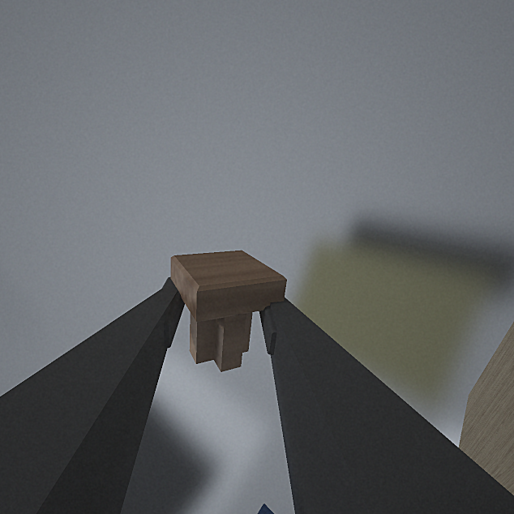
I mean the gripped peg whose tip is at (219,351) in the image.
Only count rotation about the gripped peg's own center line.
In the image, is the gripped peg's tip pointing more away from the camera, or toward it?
away
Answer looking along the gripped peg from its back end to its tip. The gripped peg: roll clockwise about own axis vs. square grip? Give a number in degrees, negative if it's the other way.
-25
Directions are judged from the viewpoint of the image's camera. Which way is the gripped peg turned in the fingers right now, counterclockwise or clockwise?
counterclockwise
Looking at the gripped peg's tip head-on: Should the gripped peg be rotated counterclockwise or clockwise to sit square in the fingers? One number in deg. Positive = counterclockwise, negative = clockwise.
25
